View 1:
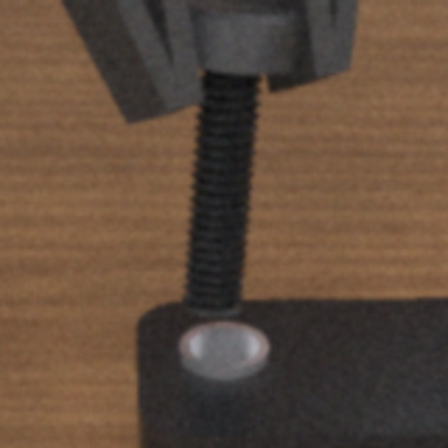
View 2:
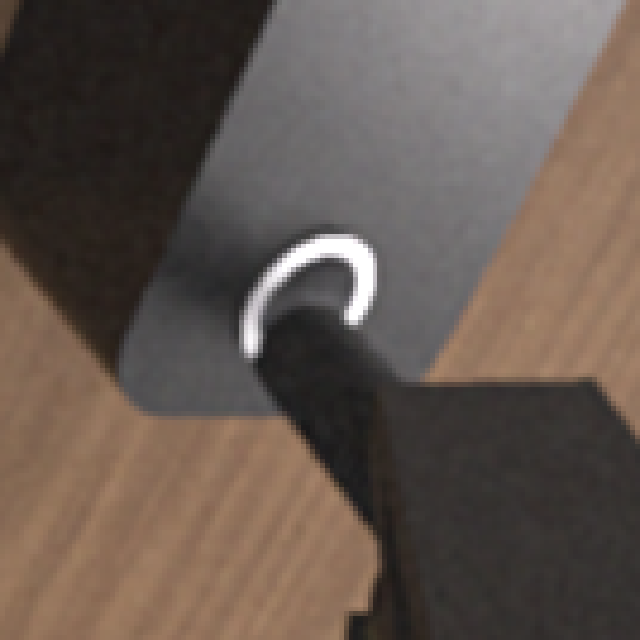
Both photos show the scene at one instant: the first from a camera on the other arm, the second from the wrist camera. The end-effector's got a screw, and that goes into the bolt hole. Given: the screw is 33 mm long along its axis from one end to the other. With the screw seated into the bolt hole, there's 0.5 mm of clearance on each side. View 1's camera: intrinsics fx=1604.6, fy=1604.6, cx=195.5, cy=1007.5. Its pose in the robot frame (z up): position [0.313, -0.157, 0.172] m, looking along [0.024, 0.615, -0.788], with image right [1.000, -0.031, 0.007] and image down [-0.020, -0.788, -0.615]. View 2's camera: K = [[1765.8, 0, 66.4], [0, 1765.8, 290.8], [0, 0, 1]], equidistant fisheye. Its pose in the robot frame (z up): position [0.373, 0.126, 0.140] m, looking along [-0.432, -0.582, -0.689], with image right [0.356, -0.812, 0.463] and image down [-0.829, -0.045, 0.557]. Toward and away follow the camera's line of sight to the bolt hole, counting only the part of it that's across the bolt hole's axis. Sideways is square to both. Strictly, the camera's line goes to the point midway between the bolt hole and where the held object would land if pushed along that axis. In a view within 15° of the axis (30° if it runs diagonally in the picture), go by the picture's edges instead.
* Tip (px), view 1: (211, 309)
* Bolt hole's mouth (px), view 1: (224, 345)
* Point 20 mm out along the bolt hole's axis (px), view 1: (227, 187)
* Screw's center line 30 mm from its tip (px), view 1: (233, 39)
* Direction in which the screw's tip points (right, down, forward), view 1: [-0.08, 0.79, 0.61]
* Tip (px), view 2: (302, 348)
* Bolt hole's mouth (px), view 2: (309, 304)
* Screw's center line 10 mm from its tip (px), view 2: (361, 422)
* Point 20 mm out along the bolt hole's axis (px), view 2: (475, 475)
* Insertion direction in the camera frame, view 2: [-0.46, -0.56, 0.69]
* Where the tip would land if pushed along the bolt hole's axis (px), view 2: (275, 320)
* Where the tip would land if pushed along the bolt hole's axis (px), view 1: (211, 335)
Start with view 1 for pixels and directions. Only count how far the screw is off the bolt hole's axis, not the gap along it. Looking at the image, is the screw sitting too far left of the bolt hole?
Yes
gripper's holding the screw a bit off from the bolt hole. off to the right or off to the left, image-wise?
to the left
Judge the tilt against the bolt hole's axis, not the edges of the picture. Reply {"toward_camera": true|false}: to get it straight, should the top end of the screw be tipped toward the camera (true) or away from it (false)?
{"toward_camera": true}
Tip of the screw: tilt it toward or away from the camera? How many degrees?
Away, 14°
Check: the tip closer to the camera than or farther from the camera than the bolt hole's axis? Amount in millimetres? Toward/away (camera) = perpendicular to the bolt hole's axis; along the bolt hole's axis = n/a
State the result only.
Farther, 2.4 mm
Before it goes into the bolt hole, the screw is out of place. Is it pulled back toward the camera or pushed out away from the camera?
Pushed out
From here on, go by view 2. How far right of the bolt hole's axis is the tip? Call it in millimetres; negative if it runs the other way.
-2.6
